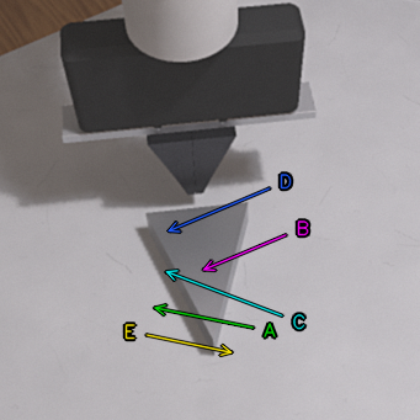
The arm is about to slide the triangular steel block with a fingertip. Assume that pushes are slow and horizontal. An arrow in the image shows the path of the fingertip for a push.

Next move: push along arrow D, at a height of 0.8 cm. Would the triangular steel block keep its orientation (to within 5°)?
No
